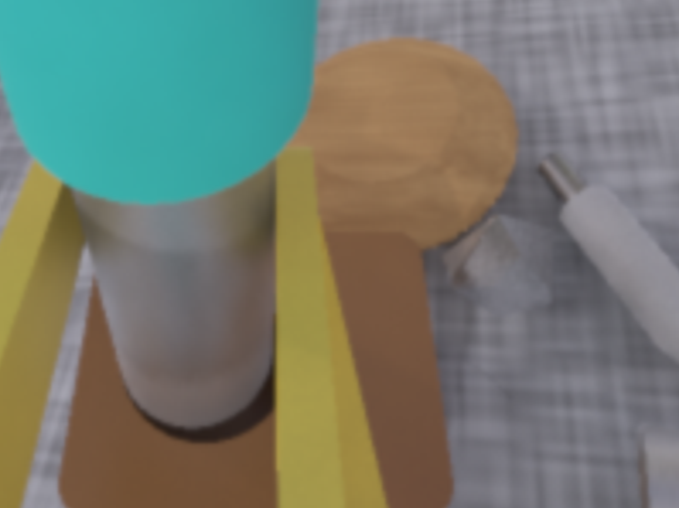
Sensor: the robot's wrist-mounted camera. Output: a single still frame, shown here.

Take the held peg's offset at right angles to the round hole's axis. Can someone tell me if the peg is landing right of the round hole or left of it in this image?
It's landing left of it.
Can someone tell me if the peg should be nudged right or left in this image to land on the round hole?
It should be nudged right.
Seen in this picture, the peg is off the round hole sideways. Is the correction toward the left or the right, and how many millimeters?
Toward the right, 2 mm
